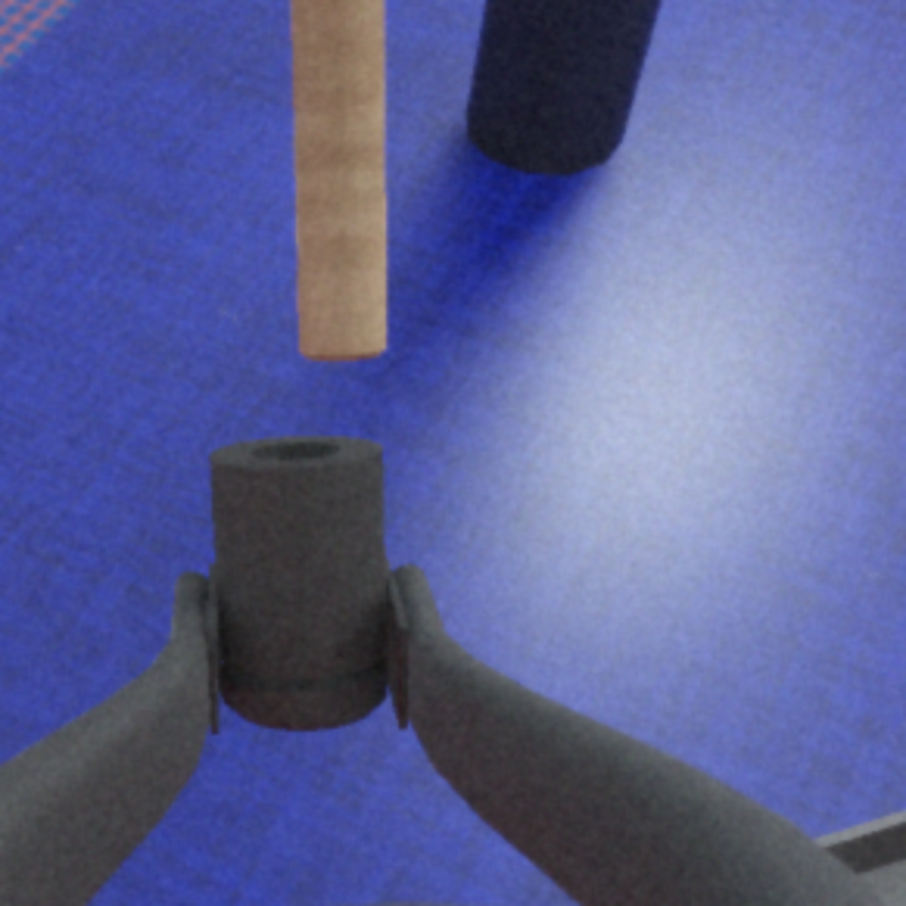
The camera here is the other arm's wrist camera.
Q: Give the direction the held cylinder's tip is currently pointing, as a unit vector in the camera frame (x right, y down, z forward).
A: [0.06, 0.96, 0.27]

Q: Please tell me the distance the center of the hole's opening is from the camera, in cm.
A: 14.3 cm

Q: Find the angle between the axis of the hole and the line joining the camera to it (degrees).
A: 79°

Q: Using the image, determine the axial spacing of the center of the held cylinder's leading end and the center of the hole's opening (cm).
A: 0.91 cm

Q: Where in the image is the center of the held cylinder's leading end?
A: [342, 356]

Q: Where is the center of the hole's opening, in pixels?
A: [295, 451]

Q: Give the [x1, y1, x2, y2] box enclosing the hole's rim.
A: [249, 442, 341, 460]

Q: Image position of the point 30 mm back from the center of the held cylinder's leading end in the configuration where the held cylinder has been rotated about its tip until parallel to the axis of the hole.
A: [333, 23]

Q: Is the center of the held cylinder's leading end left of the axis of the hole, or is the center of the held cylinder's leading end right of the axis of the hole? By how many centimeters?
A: right, 0.48 cm

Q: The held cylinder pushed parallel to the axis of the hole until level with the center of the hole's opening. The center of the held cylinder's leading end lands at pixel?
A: [345, 450]

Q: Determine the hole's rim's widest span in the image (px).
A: 92 px

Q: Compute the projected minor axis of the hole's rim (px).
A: 17 px
